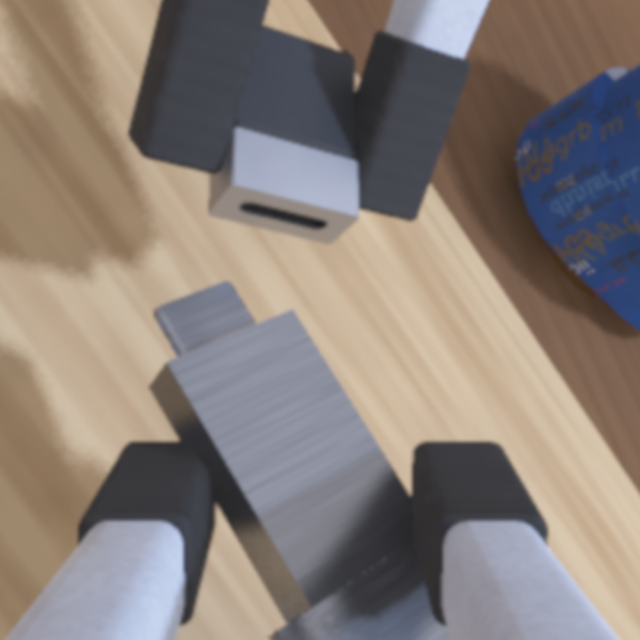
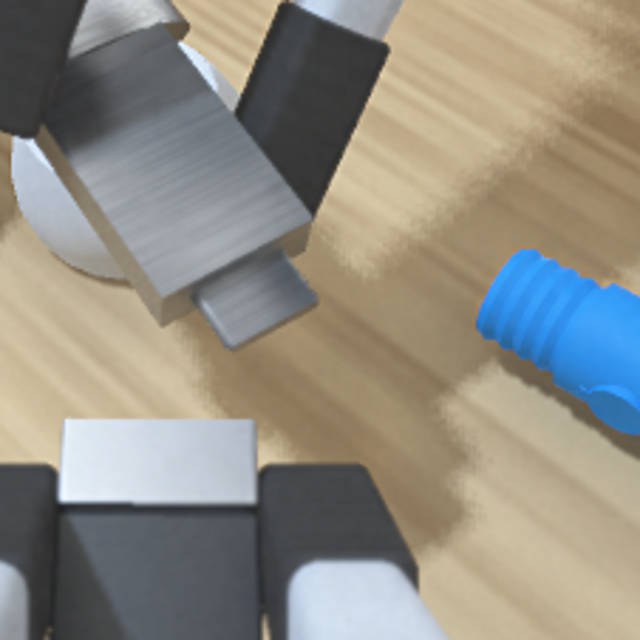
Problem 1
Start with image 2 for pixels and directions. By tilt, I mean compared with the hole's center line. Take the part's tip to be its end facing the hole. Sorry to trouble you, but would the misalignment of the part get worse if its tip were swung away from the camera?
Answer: Yes
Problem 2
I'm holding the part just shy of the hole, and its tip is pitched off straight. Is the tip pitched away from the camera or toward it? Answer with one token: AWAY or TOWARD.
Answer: AWAY
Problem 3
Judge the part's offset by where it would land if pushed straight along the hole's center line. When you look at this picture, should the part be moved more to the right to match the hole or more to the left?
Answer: left
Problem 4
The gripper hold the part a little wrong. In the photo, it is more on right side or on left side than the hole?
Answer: Right side
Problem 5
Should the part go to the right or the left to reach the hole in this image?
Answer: The left
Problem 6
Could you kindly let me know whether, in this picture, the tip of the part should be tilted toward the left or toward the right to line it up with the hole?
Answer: The tip should be tilted toward the left.
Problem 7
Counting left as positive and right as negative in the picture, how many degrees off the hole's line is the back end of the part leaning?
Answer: 31.6°
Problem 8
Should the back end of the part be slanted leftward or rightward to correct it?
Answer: It should be slanted rightward.
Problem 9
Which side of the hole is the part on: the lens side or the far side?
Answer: the far side
